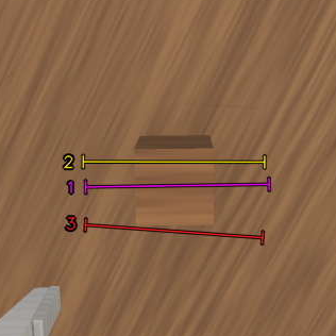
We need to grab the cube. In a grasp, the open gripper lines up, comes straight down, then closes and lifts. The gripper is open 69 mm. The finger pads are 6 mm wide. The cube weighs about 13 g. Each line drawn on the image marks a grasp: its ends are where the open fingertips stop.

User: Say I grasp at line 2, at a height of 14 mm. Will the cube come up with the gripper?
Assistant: Yes.
